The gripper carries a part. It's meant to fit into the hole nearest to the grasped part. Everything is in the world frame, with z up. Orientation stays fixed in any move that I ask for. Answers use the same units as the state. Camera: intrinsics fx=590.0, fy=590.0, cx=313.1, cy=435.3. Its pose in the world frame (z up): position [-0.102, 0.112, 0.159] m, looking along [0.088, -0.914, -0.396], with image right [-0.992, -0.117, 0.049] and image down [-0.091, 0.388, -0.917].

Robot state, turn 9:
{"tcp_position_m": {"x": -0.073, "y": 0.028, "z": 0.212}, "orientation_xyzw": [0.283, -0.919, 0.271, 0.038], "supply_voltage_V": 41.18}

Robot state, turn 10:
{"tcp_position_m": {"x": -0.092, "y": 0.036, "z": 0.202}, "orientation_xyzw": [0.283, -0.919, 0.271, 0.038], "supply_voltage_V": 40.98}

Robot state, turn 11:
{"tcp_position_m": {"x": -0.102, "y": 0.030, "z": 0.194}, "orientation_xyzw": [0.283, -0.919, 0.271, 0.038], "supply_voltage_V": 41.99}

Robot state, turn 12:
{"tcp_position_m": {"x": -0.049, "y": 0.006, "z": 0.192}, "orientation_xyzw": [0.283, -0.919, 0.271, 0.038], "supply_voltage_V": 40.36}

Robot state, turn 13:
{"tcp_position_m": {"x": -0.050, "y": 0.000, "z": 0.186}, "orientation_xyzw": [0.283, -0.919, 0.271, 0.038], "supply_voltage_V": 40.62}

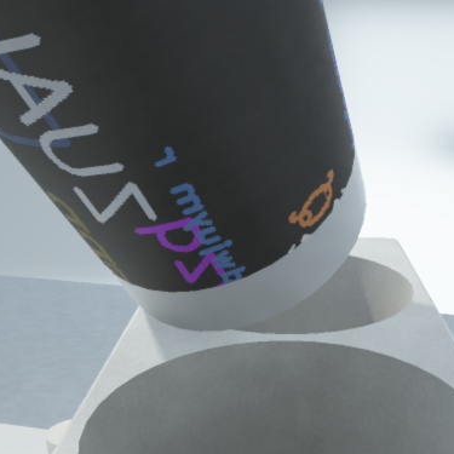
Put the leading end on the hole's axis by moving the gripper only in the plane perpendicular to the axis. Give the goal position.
{"x": -0.060, "y": -0.011, "z": 0.188}
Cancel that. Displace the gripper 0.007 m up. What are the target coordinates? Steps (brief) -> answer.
Now at {"x": -0.050, "y": 0.000, "z": 0.186}
Move by {"x": 0.000, "y": 0.000, "z": 0.007}
x: -0.050 + 0.000 = -0.050
y: 0.000 + 0.000 = 0.000
z: 0.186 + 0.007 = 0.193
So: {"x": -0.050, "y": 0.000, "z": 0.193}
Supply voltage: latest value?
40.62 V
